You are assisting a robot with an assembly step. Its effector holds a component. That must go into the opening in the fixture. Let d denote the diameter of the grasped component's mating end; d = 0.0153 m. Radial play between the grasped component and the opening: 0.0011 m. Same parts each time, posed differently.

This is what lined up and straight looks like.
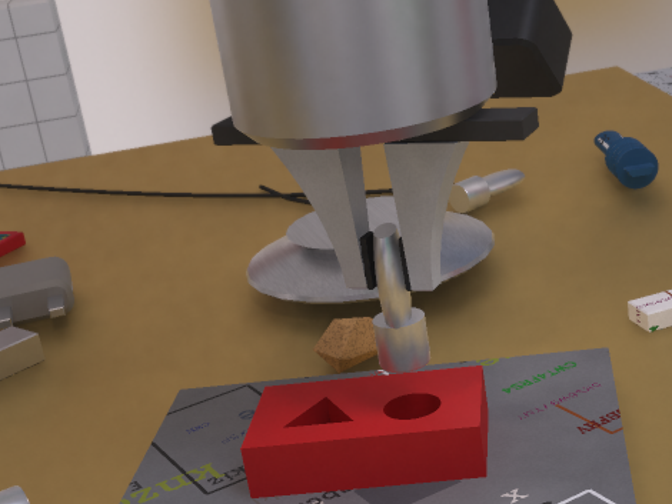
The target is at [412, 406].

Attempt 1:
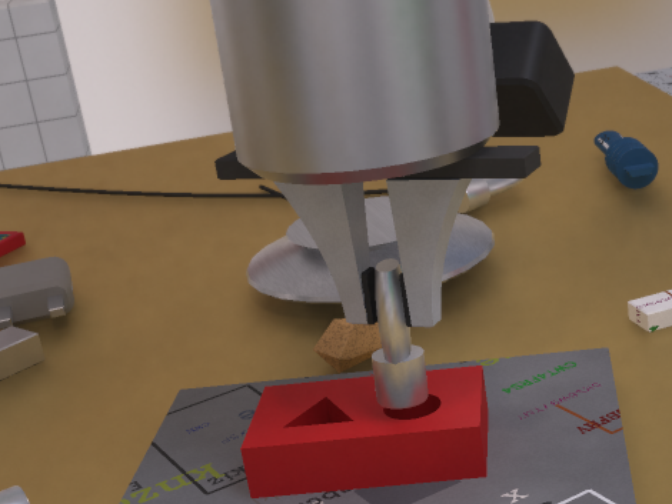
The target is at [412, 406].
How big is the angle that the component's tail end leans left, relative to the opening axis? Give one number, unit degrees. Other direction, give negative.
-2

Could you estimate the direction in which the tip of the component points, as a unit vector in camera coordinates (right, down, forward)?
[0.09, 0.94, 0.32]

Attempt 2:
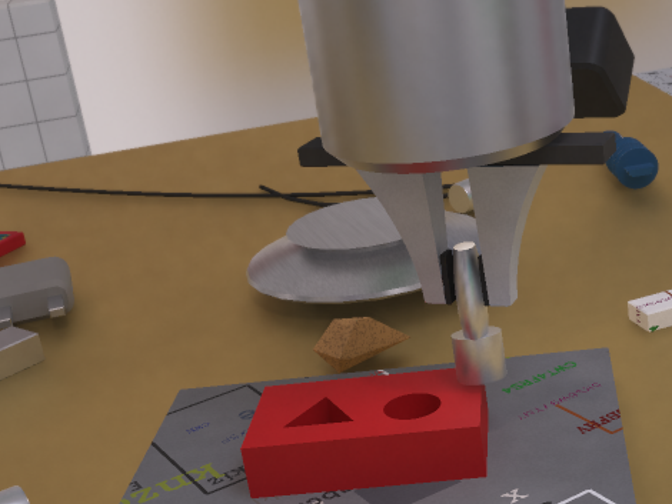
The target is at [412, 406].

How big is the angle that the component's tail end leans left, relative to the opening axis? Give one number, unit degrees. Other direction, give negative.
0

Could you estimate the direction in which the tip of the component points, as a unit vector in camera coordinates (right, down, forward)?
[0.13, 0.97, 0.22]

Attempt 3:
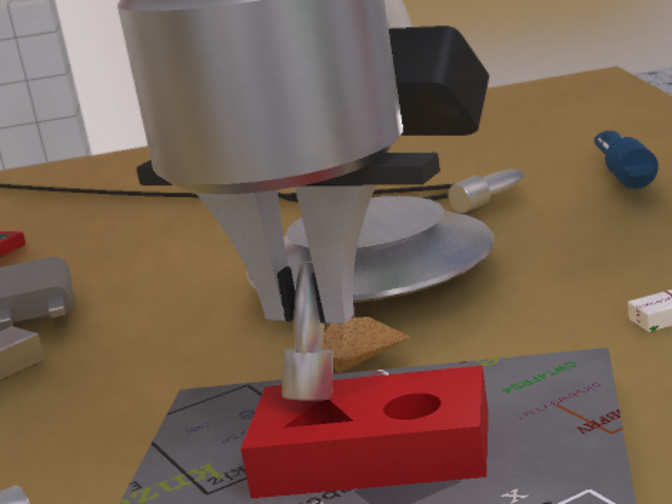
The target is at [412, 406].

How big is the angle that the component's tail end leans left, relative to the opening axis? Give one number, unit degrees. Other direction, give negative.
-12

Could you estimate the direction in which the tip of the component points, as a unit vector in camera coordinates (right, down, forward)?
[-0.04, 1.00, 0.06]

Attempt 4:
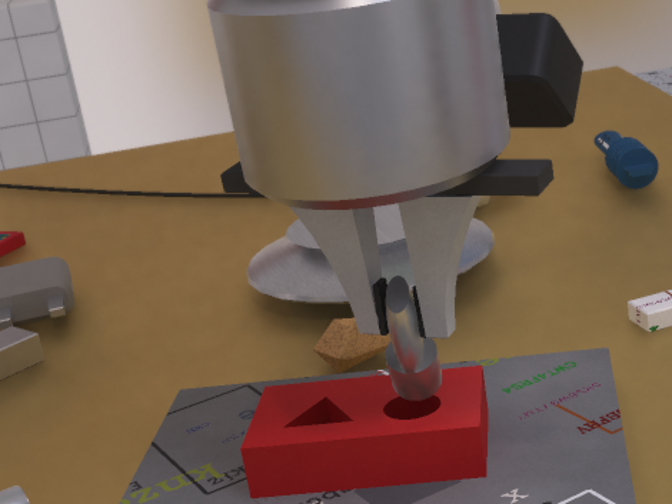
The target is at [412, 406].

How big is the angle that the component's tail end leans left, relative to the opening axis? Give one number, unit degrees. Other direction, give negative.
3

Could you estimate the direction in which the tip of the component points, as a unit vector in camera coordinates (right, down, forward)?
[0.11, 0.62, 0.78]

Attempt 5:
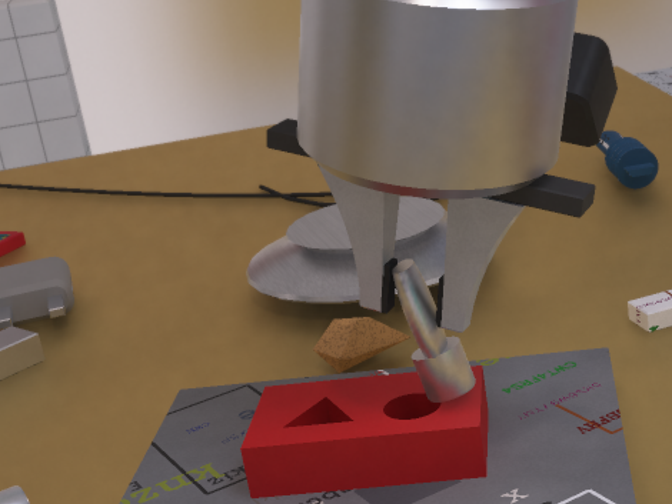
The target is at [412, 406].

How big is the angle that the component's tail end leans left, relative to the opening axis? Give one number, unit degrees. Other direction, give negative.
13

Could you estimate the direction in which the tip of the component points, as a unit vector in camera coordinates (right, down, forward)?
[0.35, 0.90, 0.27]

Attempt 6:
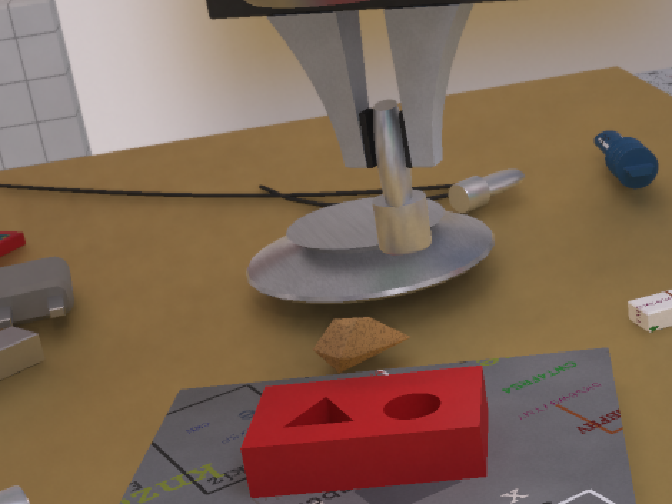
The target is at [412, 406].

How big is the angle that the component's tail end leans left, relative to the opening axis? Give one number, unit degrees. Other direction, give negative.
0

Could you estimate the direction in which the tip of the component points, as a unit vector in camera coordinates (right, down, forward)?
[0.12, 0.92, 0.38]

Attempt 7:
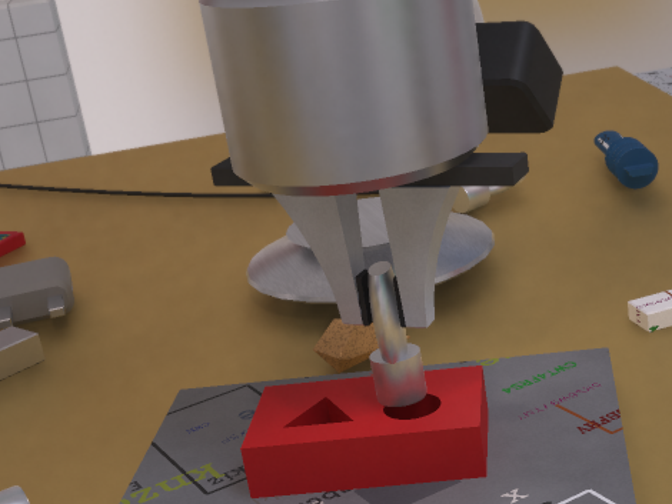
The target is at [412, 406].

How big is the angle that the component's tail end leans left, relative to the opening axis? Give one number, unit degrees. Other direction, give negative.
1

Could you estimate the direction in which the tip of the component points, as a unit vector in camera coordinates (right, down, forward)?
[0.15, 0.93, 0.34]
